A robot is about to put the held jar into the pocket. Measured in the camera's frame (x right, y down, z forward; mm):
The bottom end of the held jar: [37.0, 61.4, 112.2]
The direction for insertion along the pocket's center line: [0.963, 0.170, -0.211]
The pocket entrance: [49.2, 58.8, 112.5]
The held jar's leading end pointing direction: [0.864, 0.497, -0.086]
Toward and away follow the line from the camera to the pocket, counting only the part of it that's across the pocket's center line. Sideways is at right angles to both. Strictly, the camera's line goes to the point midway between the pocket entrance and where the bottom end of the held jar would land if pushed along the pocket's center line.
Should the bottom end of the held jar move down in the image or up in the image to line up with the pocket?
Up
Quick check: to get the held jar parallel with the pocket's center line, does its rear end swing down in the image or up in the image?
Down
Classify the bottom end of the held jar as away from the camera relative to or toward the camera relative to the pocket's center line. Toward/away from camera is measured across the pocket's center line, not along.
Toward
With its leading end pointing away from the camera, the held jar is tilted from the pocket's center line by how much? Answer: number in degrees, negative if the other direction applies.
14.3
